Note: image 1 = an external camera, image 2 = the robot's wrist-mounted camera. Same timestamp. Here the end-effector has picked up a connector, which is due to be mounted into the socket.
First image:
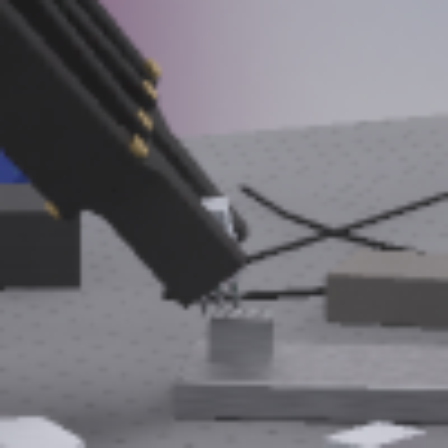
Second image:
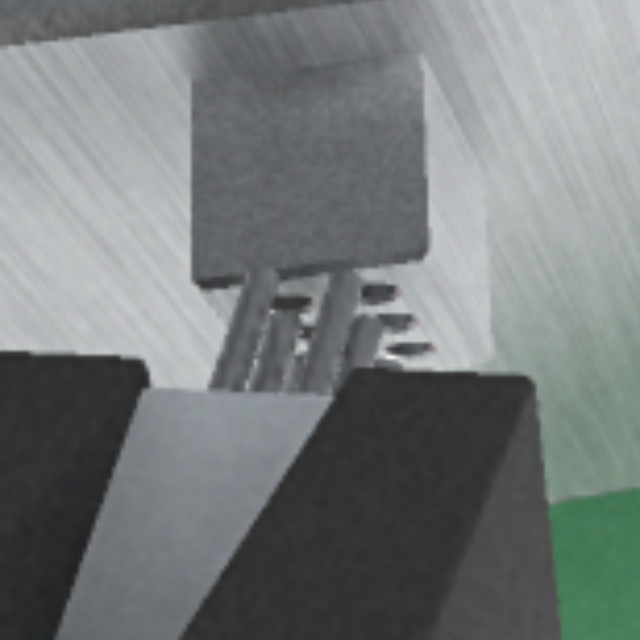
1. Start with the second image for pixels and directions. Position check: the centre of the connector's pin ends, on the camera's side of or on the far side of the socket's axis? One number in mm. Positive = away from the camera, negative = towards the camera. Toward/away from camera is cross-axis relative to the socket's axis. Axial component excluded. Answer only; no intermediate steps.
-4.4
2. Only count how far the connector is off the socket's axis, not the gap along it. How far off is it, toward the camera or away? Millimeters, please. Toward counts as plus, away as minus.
+4.4 mm
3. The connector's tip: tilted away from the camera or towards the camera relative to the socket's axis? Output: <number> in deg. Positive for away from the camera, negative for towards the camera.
7
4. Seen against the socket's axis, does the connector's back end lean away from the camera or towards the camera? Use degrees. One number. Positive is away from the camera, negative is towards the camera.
-7
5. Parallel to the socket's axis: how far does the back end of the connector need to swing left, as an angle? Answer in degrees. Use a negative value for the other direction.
-15
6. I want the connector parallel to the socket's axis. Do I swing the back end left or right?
right
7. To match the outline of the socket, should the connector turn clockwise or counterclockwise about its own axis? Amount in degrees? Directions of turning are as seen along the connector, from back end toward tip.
2° clockwise
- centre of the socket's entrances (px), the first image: (241, 314)
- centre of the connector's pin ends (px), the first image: (221, 307)
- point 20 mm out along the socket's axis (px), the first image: (241, 223)
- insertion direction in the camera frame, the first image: [0.01, 0.99, 0.15]
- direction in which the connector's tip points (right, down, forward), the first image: [0.22, 0.91, 0.35]
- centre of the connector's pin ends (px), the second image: (327, 321)
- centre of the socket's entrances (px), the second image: (349, 329)
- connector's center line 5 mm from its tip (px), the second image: (295, 423)
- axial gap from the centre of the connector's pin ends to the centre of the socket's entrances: 1.4 mm
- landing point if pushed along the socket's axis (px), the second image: (327, 291)
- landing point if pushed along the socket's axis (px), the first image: (221, 313)
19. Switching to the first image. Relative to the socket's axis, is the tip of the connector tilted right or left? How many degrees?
11° right
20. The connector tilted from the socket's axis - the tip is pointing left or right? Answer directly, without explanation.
right
